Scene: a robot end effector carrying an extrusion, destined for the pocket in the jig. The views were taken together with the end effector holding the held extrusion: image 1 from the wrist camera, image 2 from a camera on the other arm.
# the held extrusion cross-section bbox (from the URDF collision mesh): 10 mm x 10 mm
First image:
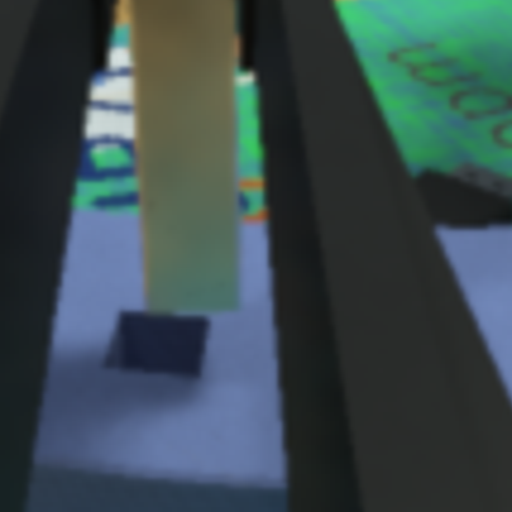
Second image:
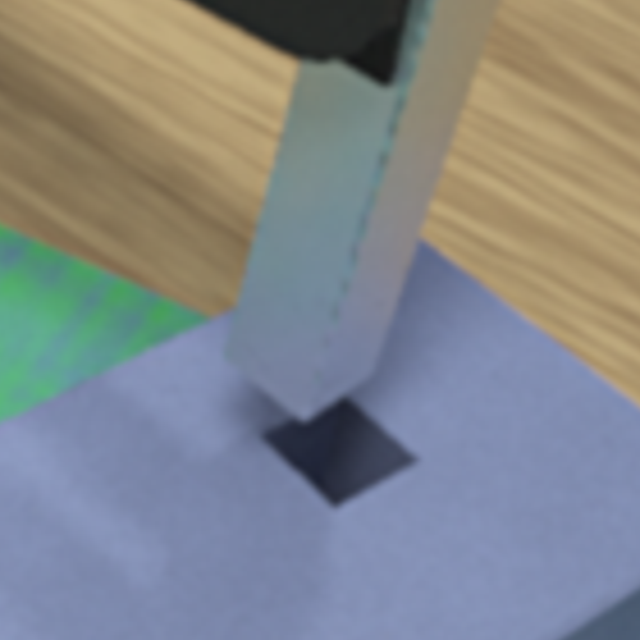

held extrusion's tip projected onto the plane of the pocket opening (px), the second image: (282, 447)
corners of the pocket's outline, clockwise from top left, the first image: (119, 309), (211, 317), (199, 377), (102, 367)
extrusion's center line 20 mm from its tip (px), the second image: (347, 198)
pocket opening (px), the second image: (338, 448)
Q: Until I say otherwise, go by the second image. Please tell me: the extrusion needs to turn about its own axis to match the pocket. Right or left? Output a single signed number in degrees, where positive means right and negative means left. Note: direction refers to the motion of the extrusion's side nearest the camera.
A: -7
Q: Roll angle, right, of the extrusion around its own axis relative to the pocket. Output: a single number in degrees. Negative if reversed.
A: 7
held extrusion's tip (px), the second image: (298, 363)
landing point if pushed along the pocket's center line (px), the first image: (194, 362)
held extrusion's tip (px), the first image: (193, 286)
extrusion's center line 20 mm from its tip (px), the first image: (187, 124)
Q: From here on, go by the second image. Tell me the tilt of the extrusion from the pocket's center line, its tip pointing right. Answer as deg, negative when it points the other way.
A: -4
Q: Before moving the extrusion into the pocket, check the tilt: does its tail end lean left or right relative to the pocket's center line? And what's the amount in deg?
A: 4° right
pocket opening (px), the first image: (158, 342)
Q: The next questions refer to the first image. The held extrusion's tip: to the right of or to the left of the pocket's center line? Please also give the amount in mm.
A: 4 mm right
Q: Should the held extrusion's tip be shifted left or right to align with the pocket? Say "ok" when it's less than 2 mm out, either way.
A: left
